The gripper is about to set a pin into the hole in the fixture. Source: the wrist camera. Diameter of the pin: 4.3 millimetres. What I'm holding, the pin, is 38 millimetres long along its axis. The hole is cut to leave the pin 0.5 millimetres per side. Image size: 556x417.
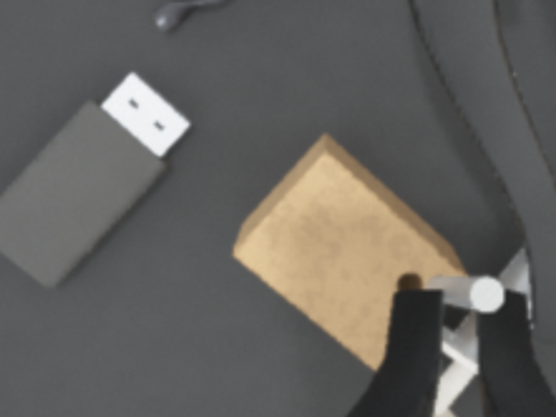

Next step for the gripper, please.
Tilt the pin's tail end 7° to the left and 14° away from the viewer, pivoting on its tip. Shift the pin 5 mm to the left and 5 mm away from the viewer. Then guide it straight in.
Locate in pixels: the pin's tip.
(438, 288)
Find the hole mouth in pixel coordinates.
(409, 285)
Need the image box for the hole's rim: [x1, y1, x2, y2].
[396, 272, 423, 298]
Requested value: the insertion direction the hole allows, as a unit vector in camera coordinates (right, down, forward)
[-0.14, -0.28, 0.95]
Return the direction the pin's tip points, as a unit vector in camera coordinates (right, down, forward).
[-0.18, -0.01, 0.98]
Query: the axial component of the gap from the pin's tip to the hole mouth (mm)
21 mm
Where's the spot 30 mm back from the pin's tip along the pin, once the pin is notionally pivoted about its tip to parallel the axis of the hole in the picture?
(465, 353)
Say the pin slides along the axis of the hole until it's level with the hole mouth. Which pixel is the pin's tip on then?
(424, 254)
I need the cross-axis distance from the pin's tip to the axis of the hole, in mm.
7 mm
